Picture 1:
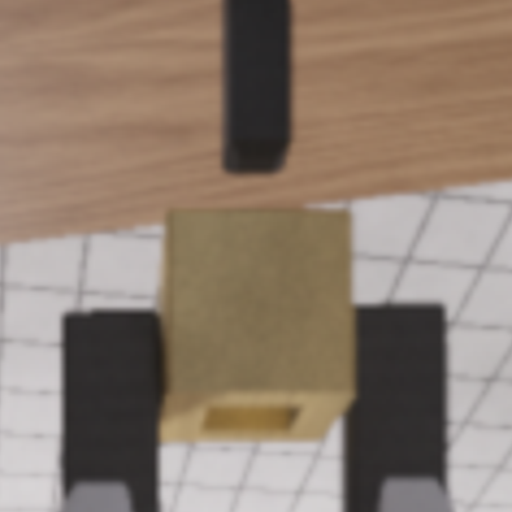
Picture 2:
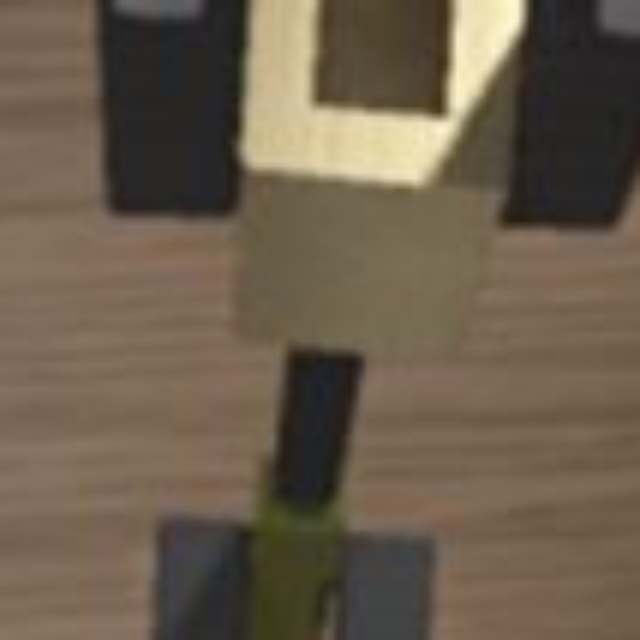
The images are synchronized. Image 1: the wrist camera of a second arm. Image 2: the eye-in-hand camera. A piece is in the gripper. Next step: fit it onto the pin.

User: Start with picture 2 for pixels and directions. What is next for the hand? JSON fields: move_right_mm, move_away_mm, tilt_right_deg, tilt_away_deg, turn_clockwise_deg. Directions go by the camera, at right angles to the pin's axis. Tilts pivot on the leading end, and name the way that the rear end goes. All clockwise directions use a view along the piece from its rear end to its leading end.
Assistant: {"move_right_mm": -0.7, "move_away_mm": -0.7, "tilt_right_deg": 0, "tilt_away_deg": 0, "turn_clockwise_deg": 0}
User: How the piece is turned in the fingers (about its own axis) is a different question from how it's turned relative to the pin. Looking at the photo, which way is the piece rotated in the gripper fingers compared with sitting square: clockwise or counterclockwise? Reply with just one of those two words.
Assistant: clockwise
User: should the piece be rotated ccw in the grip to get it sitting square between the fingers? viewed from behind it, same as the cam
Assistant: yes
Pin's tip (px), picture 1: [256, 167]
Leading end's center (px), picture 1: [248, 247]
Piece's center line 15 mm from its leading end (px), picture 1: [249, 387]
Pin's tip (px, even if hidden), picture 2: [330, 313]
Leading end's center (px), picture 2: [352, 236]
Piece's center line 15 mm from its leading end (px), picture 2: [377, 83]
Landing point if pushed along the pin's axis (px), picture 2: [340, 307]
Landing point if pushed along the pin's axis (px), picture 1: [248, 170]
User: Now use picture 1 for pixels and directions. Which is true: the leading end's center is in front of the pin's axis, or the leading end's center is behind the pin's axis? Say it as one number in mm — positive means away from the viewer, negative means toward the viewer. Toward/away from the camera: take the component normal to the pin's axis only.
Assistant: +1
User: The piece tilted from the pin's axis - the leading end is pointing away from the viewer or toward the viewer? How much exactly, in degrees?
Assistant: 0 degrees
